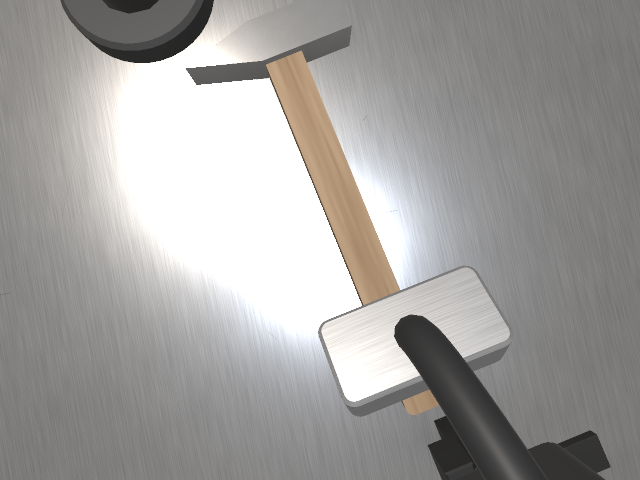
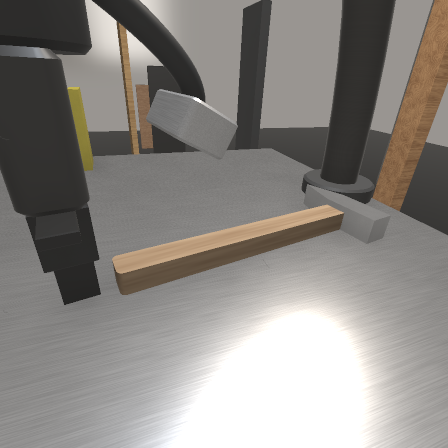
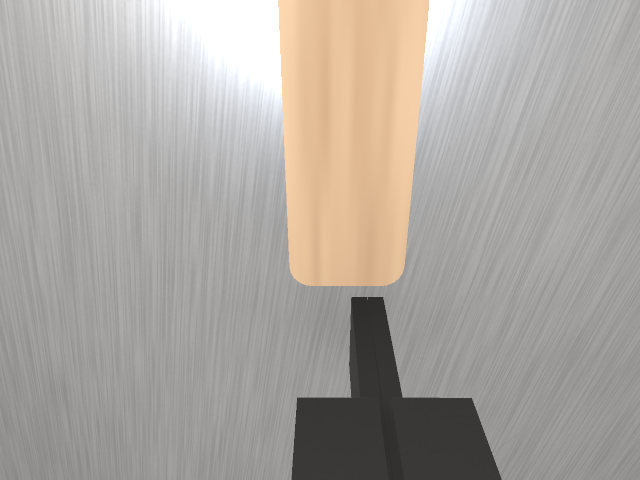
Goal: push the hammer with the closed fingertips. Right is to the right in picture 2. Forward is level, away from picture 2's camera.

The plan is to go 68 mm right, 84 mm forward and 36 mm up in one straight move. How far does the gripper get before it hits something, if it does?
About 13 mm
